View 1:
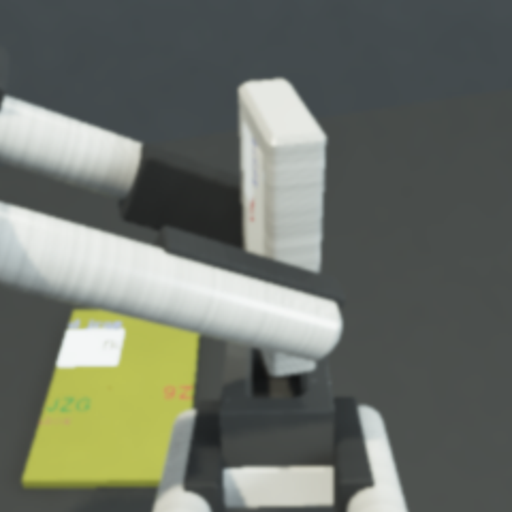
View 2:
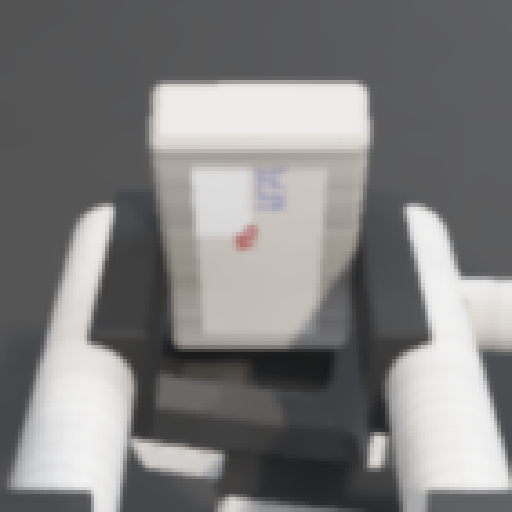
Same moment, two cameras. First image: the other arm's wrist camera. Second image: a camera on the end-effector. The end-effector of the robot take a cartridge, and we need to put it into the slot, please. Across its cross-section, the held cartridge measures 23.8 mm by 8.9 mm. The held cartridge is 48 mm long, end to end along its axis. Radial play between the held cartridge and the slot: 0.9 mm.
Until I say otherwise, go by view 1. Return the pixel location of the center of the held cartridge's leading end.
(278, 338)
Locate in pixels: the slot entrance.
(275, 361)
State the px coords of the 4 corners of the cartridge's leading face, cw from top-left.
(250, 309), (282, 305), (309, 370), (274, 376)
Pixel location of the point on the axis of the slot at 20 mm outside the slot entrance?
(273, 274)
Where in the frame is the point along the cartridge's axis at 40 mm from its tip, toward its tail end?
(279, 152)
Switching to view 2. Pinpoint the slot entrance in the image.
(245, 348)
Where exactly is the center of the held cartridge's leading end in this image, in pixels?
(259, 321)
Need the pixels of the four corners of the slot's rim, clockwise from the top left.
(171, 306), (338, 325), (324, 393), (152, 371)
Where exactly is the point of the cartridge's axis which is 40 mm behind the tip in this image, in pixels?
(259, 153)
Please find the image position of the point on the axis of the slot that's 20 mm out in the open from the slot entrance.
(217, 276)
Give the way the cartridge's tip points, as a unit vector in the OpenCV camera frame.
[0.01, 0.62, 0.79]
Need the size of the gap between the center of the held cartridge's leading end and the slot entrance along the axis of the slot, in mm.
7.5 mm
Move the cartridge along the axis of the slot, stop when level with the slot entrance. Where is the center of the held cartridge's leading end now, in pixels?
(268, 347)
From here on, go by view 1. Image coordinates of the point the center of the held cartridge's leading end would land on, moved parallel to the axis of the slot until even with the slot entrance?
(279, 370)
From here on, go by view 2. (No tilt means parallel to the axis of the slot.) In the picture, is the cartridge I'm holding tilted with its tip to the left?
Yes
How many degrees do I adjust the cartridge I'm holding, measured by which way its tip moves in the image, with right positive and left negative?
9°
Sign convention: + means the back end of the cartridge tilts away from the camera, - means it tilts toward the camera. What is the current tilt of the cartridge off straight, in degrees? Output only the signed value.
-4
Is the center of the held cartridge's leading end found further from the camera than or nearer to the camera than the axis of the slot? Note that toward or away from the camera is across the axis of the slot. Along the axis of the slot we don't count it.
nearer
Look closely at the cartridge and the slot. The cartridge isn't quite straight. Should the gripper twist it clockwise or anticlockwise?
clockwise
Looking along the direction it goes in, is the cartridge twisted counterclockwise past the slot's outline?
Yes.
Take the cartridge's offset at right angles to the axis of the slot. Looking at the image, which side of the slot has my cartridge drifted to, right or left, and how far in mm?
Right, 3.3 mm
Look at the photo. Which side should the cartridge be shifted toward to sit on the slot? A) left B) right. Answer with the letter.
A
